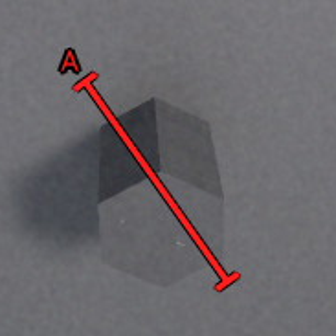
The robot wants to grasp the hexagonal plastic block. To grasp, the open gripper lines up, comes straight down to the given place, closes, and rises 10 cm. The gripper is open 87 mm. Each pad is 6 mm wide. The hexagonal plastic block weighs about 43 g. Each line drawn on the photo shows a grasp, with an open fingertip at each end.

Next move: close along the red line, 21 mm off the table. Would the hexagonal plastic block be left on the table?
No
